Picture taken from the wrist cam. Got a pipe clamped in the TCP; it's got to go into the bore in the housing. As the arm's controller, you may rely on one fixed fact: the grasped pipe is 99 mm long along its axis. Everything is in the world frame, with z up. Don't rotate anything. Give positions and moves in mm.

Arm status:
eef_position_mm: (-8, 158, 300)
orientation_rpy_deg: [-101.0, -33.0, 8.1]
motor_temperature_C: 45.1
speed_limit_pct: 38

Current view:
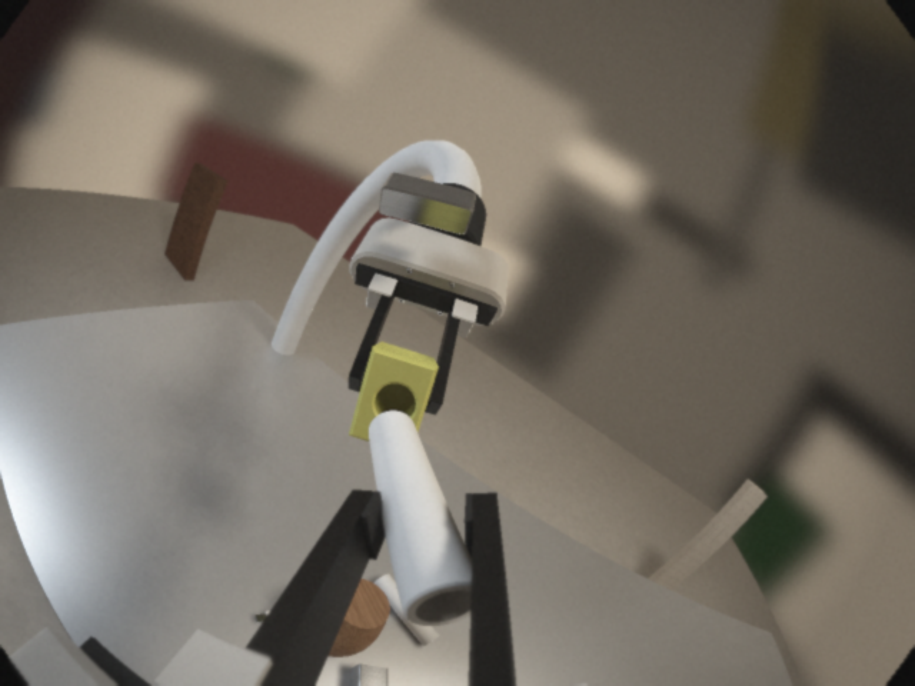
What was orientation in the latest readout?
[-101.0, -33.0, 8.1]

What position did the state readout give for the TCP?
(-8, 158, 300)
